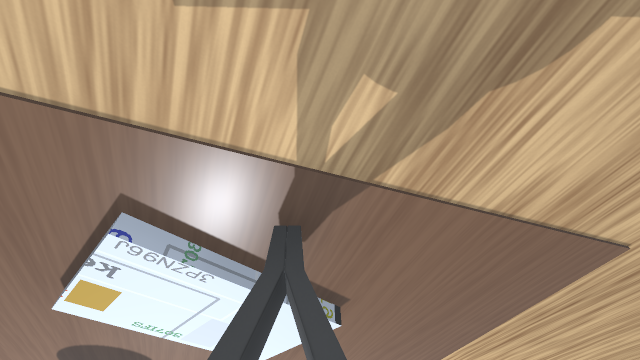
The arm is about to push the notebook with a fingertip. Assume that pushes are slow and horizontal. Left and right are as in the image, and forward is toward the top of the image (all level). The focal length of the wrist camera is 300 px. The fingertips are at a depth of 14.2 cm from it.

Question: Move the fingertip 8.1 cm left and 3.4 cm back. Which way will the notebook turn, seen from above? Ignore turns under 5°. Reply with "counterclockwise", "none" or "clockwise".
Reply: counterclockwise
